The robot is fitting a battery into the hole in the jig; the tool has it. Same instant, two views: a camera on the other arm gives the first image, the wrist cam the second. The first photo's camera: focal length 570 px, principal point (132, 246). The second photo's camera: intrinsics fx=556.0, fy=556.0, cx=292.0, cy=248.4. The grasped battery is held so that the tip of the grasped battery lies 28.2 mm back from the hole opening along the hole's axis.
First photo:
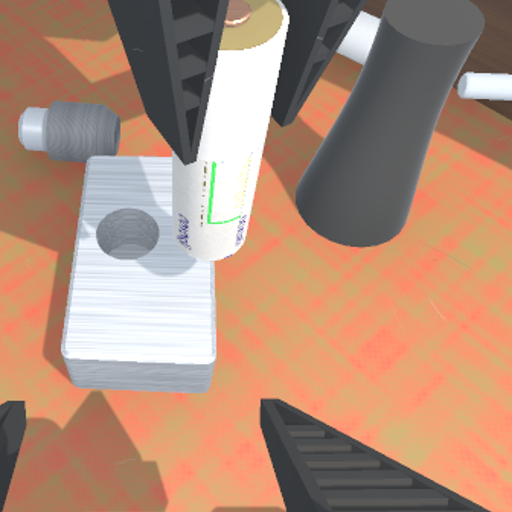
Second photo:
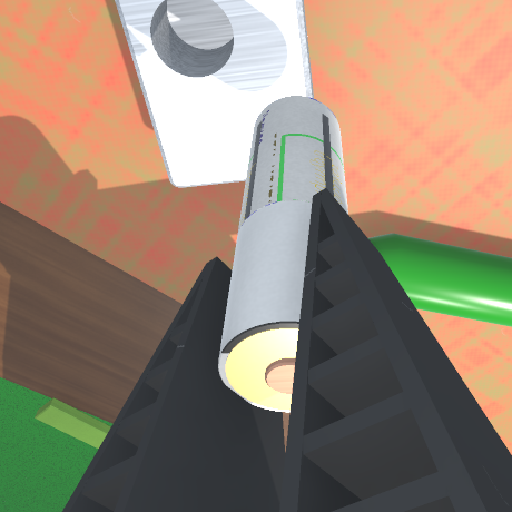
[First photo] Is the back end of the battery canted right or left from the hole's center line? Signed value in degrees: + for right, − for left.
-1
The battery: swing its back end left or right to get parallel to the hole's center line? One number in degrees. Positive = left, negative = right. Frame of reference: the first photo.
-1
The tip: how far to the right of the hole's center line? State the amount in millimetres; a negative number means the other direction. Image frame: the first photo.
25.4
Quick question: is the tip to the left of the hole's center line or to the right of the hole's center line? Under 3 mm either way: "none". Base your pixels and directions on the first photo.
right
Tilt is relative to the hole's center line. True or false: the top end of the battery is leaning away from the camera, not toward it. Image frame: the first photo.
False
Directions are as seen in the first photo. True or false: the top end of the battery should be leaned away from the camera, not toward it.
True
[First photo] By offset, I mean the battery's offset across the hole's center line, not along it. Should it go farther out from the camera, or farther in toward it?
Farther out from the camera, 18.4 mm.
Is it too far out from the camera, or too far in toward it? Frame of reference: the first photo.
Too far in toward the camera, 18.4 mm.
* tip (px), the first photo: (208, 229)
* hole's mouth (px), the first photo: (127, 233)
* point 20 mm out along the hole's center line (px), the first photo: (124, 196)
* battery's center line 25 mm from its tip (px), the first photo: (214, 173)
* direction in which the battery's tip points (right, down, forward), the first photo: [0.06, 0.53, 0.85]
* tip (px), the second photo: (296, 135)
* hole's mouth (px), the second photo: (192, 36)
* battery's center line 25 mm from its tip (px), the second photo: (295, 195)
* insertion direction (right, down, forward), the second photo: [0.01, -0.62, 0.79]
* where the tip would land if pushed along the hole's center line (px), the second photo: (296, 90)
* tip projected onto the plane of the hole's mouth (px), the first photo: (202, 279)
